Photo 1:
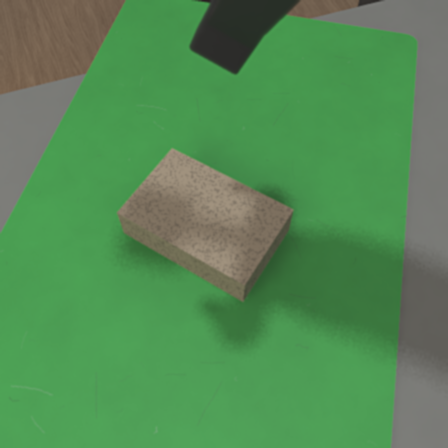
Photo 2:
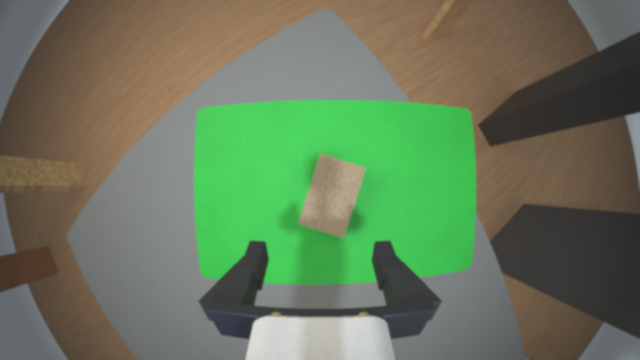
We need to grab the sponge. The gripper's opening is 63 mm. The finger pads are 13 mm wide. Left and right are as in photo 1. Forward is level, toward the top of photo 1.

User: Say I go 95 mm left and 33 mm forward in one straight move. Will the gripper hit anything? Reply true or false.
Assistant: false
